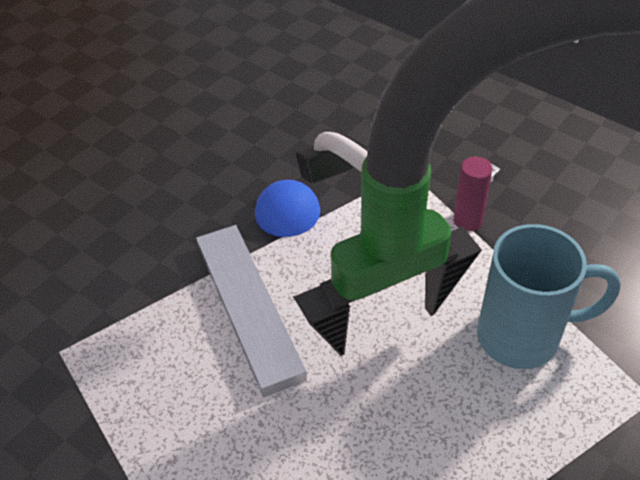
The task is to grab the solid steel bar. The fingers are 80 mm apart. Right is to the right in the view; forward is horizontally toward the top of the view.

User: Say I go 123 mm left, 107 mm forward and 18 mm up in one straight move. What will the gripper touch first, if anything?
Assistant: Nothing
